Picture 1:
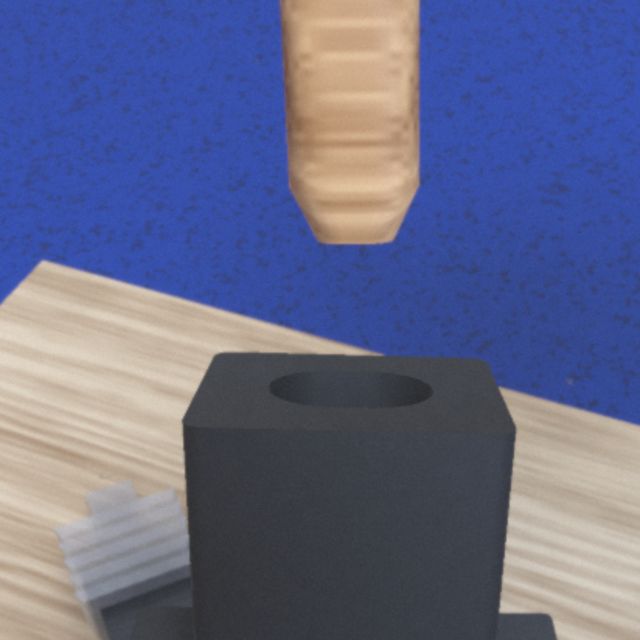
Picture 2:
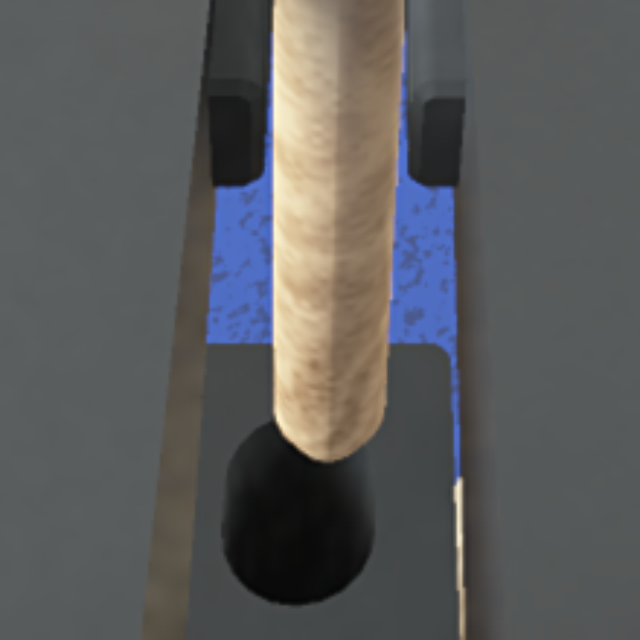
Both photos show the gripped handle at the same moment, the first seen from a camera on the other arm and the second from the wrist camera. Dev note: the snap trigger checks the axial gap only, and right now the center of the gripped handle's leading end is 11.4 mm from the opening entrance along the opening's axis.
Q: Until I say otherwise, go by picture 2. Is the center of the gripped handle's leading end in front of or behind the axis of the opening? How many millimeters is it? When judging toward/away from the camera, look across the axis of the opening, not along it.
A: In front, 0.2 mm

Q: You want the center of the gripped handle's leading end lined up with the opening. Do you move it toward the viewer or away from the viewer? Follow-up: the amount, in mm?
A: Away, 0.2 mm

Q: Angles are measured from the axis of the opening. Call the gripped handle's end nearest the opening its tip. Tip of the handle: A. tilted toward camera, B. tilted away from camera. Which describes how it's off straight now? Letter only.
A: A

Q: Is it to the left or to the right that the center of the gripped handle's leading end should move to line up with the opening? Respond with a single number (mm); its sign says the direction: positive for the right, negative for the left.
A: -1.9

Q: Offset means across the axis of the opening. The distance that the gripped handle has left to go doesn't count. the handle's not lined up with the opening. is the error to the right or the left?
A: to the right
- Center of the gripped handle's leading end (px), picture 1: (355, 239)
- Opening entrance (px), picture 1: (351, 388)
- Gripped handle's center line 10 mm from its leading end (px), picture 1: (352, 100)
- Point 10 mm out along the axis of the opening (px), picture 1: (353, 262)
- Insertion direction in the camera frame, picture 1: [-0.03, 0.90, 0.43]
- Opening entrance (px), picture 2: (299, 506)
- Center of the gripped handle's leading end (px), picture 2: (329, 418)
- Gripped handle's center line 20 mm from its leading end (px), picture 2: (334, 221)
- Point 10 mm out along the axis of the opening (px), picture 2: (299, 428)
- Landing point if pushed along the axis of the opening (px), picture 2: (327, 507)
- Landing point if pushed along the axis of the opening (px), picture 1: (352, 381)
